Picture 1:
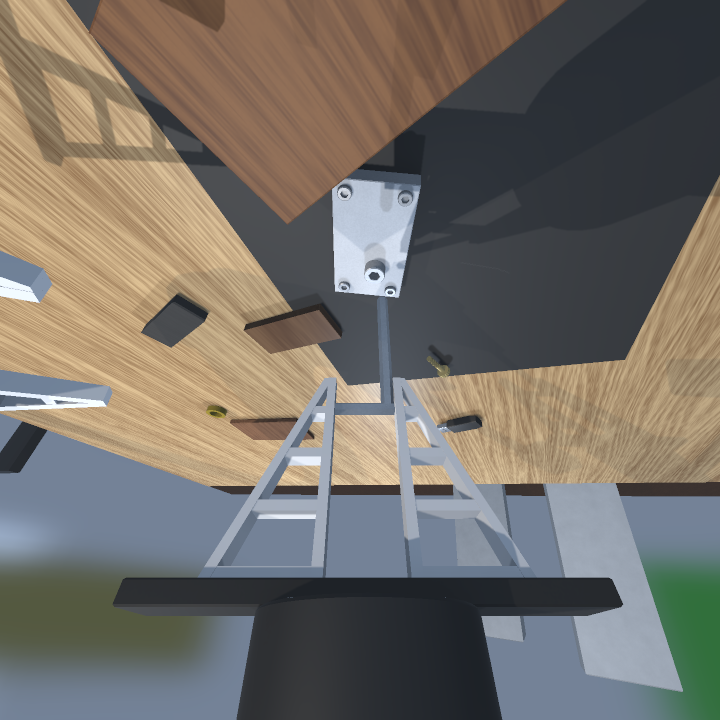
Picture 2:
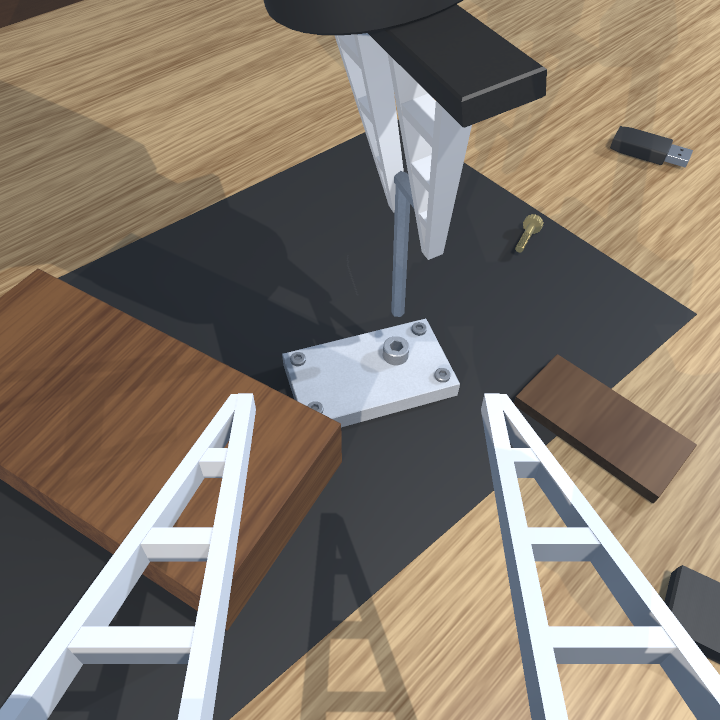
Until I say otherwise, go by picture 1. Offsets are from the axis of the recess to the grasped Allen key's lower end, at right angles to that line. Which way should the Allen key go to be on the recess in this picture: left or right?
left

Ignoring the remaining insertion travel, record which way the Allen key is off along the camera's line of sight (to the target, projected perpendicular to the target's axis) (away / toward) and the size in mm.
Away, 1.7 mm

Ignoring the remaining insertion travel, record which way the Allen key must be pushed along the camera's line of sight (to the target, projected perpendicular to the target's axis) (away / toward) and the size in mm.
Toward, 1.7 mm

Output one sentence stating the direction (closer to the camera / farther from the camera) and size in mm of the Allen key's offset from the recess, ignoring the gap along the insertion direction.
The Allen key is 1.7 mm farther from the camera.

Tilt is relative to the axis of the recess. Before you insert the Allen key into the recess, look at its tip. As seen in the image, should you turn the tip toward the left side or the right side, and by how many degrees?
The right side, 5 degrees

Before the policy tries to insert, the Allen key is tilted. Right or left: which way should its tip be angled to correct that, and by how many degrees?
Right, 5 degrees

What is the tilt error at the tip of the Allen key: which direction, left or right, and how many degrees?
Left, 5°
